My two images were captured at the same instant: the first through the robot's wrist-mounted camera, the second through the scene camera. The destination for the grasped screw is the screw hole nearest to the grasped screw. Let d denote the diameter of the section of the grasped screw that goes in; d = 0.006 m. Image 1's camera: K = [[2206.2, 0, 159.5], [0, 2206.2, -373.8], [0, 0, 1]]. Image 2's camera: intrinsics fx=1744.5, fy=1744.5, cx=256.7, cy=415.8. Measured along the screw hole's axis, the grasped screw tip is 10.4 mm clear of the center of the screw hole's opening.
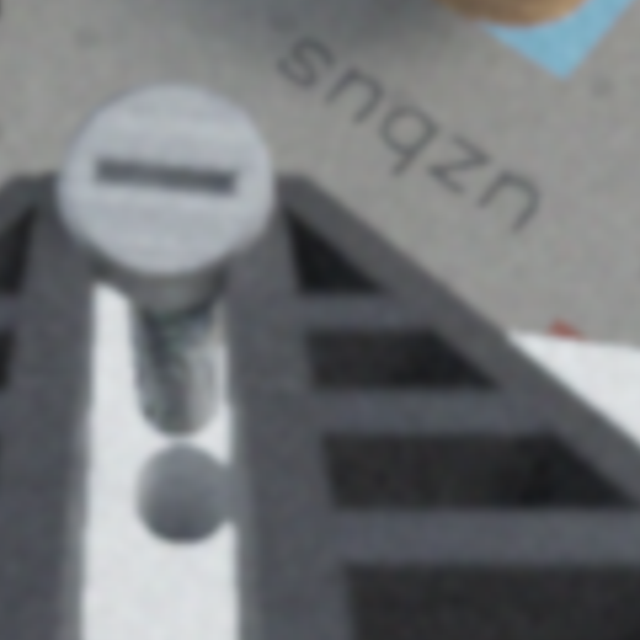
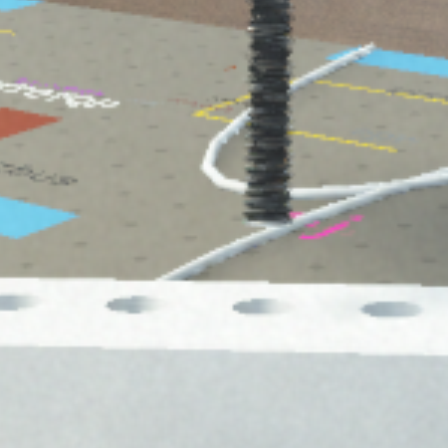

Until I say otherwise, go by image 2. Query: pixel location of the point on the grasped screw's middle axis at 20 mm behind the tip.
[270, 44]
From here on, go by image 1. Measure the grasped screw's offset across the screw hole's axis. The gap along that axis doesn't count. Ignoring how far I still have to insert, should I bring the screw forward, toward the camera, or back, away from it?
I should bring it forward.
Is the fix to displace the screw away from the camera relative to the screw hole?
No
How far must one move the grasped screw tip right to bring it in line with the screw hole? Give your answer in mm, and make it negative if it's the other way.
0
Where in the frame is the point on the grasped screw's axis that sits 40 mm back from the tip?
[165, 186]
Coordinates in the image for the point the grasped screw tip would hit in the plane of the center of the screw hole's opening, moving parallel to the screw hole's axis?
[178, 457]
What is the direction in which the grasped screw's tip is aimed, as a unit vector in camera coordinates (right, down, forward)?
[0.03, 0.57, 0.82]
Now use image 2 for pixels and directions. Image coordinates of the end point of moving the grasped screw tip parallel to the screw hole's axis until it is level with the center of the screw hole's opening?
[268, 313]
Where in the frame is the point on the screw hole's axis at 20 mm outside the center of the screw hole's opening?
[263, 136]
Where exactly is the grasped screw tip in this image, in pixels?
[267, 224]
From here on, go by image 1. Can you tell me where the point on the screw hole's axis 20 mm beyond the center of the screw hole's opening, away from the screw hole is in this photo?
[185, 378]
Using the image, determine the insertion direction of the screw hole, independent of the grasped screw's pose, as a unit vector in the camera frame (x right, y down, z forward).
[0.00, 0.67, 0.74]
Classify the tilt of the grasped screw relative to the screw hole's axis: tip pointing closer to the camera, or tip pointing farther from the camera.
Farther
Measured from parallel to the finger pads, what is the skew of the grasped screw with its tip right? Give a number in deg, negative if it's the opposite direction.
1
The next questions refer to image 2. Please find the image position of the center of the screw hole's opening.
[263, 307]
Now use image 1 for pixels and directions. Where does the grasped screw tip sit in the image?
[179, 398]
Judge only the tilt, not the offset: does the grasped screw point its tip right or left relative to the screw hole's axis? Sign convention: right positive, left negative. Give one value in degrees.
1
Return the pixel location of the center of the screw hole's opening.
[183, 493]
